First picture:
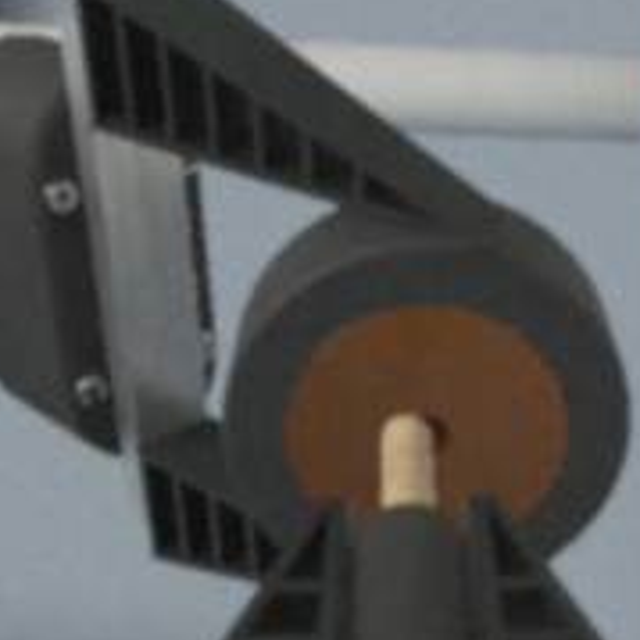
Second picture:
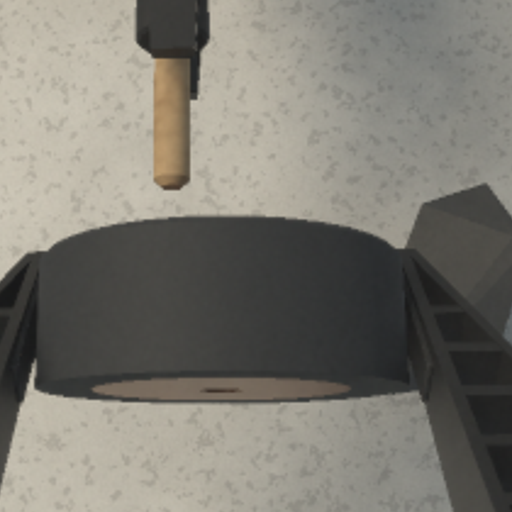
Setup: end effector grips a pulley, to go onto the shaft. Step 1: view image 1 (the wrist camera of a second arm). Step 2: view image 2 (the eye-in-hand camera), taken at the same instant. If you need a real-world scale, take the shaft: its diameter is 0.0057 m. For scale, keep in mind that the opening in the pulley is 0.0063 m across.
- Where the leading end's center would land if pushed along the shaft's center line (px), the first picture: (428, 482)

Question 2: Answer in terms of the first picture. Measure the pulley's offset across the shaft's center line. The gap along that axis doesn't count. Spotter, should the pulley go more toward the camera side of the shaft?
Yes

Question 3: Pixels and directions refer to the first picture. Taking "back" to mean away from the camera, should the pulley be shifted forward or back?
forward
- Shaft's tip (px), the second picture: (171, 187)
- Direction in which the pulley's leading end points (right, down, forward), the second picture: [0.00, -0.97, 0.25]
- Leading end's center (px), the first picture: (426, 436)
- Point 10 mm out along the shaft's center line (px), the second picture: (171, 251)
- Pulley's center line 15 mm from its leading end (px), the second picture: (220, 361)
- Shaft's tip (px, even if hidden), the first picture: (406, 431)
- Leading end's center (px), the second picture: (219, 262)
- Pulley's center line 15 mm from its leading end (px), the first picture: (423, 383)
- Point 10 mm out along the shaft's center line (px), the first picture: (406, 392)
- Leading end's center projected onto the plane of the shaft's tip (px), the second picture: (219, 192)

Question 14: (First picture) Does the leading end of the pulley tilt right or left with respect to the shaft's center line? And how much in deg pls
0°

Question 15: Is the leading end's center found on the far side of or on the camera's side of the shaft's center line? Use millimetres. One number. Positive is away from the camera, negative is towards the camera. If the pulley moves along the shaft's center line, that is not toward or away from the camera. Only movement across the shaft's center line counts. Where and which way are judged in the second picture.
2.3

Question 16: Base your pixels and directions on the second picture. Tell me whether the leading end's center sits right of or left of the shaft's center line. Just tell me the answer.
Right

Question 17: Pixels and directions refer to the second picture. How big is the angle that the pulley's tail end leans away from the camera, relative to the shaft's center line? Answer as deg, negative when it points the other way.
0
